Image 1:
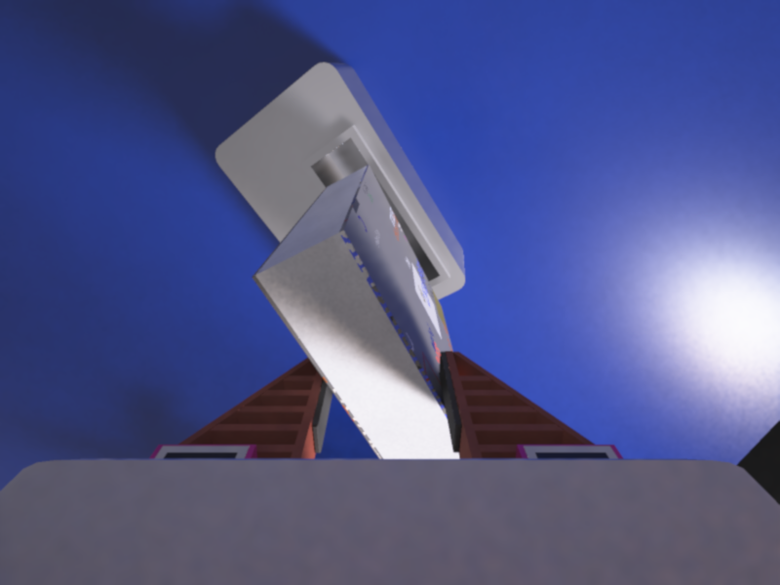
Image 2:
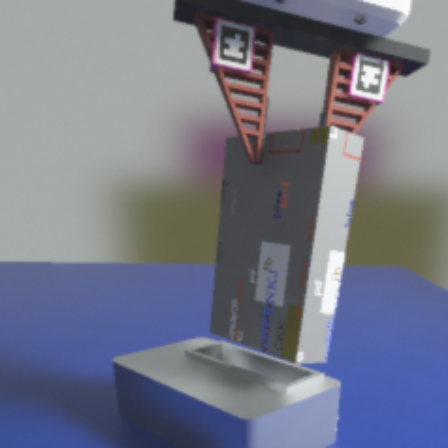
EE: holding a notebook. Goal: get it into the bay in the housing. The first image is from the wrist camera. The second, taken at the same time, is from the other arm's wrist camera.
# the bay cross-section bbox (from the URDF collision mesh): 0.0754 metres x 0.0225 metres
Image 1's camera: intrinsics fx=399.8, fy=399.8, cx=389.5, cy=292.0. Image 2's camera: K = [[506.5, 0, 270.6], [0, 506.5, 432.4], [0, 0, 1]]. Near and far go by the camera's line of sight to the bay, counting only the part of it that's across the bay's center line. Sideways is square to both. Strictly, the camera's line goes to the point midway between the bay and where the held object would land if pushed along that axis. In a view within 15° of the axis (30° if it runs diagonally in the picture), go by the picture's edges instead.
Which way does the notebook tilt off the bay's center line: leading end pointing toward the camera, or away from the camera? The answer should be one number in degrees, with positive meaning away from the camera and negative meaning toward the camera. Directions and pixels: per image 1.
7

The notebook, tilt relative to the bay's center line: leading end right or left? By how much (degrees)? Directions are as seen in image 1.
Left, 5 degrees

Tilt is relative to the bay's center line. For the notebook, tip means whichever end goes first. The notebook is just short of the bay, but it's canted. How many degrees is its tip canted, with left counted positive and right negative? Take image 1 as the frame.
+5°

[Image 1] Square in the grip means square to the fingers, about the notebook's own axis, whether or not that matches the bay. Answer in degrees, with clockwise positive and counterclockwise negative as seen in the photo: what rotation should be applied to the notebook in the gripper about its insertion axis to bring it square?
+27°

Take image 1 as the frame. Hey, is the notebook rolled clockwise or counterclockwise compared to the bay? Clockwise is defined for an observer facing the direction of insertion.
Clockwise

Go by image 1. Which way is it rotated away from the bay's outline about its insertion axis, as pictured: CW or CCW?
CW

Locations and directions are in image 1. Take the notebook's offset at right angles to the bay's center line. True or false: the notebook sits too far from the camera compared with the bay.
True

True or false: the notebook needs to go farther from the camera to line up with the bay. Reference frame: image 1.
False
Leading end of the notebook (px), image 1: (387, 251)
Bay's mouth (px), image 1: (378, 223)
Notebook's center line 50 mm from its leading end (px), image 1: (386, 298)
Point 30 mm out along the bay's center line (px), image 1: (367, 248)
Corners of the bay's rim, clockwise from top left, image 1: (310, 166), (350, 137), (440, 275), (401, 295)
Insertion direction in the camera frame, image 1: [0.13, -0.48, 0.86]
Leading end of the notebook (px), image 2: (263, 346)
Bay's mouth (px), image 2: (250, 361)
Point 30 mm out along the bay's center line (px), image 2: (250, 307)
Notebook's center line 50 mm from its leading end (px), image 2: (276, 248)
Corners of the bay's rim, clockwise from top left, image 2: (192, 350), (221, 343), (315, 373), (286, 383)
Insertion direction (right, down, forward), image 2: [-0.02, 0.90, 0.44]
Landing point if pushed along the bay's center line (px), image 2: (263, 365)
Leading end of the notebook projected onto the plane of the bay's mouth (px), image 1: (390, 242)

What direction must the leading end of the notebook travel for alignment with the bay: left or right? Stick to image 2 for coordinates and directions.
Left

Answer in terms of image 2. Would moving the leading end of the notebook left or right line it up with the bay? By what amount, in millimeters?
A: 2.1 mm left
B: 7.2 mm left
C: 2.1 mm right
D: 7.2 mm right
B
